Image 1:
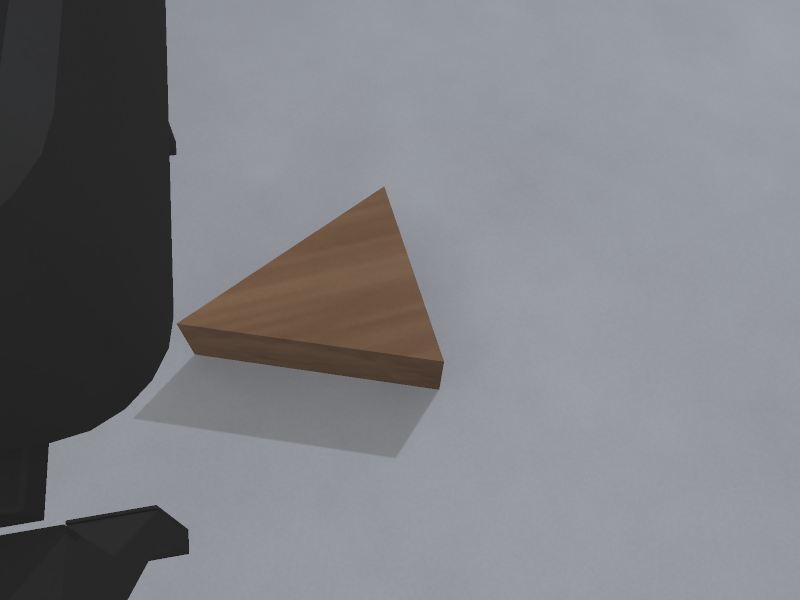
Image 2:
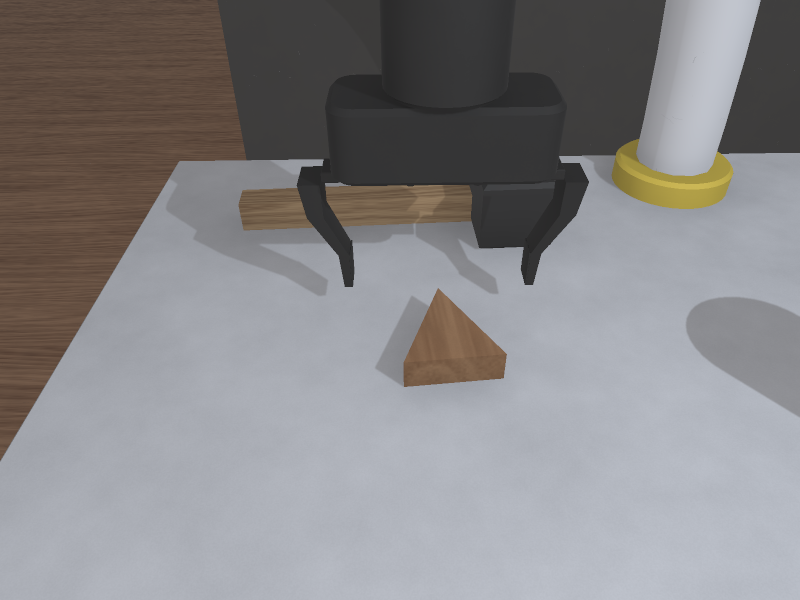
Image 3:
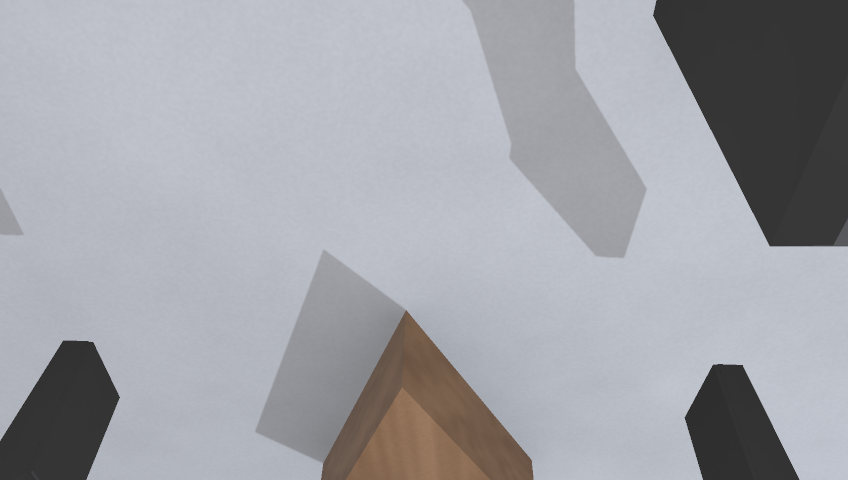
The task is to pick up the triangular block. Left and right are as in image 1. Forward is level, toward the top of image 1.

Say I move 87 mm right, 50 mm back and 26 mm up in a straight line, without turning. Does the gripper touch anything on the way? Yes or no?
No
